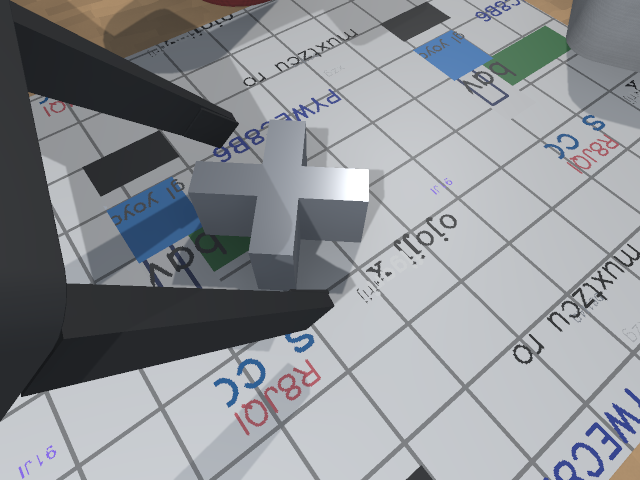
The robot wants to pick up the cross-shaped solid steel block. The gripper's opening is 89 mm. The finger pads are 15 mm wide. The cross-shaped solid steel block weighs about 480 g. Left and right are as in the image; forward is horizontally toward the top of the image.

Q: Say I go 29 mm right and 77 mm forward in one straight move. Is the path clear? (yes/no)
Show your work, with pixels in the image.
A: Path of the gripper's tip: [267, 209] to [335, 83]
Height above the table: 22 mm to 22 mm
After 24 mm, a finger hits the cross-shaped solid steel block at [292, 256].
Answer: no
